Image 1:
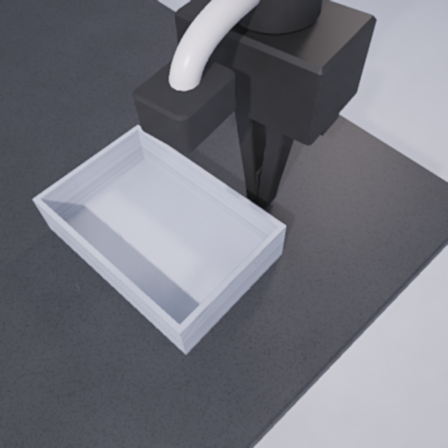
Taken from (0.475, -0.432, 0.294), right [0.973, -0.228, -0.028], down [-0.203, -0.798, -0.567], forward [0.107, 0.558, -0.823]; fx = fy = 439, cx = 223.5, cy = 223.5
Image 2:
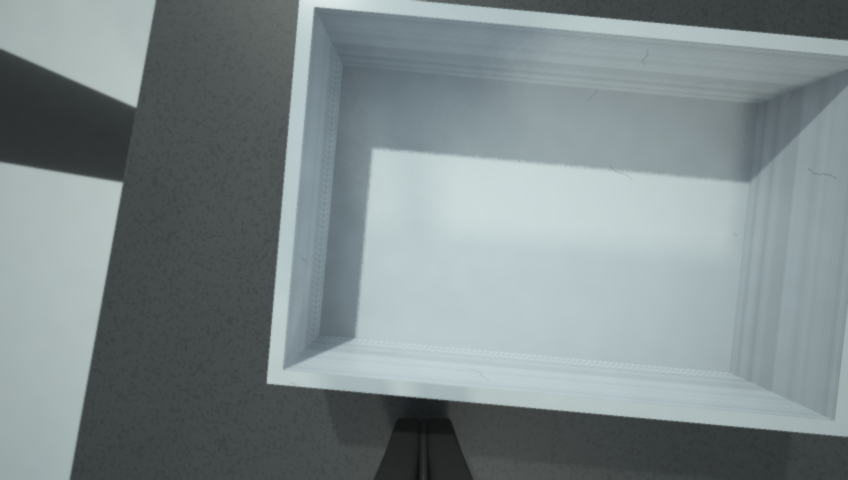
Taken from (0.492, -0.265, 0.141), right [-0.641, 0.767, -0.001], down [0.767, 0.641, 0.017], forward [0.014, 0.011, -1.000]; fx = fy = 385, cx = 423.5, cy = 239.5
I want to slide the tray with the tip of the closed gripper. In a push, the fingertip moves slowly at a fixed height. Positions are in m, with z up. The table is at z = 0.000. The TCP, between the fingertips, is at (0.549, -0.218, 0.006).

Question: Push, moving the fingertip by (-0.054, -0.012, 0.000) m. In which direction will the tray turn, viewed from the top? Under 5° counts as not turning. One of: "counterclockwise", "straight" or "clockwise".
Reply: straight
